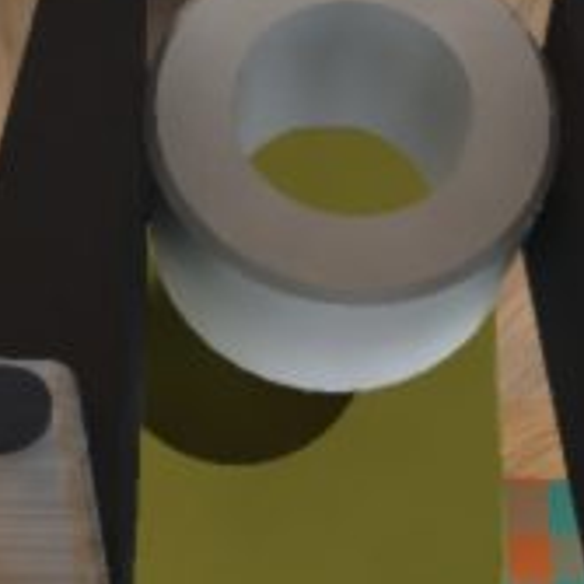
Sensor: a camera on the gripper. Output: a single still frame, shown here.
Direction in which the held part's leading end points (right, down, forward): [-0.01, 0.40, 0.92]
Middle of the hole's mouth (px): (237, 334)
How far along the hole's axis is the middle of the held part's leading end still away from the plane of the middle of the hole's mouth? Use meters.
Can't tell exactly from nearly end-on: roughly 0.0340 to 0.0500 m. A side view would help.
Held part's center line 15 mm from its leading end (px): (351, 115)
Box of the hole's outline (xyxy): [107, 210, 367, 464]
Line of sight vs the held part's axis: 24°
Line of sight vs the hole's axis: 13°
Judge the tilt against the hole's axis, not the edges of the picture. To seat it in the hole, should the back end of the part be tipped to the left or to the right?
left
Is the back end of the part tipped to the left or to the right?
right
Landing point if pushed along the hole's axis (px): (307, 359)
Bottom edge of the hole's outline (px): (237, 465)
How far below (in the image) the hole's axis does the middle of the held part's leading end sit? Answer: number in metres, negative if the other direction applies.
0.0024
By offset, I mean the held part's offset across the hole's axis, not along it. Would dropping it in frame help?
No
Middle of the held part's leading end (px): (331, 217)
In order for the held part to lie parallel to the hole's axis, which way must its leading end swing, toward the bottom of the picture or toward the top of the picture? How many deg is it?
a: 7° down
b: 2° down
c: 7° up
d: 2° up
c
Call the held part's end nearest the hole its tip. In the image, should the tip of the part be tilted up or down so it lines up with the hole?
up
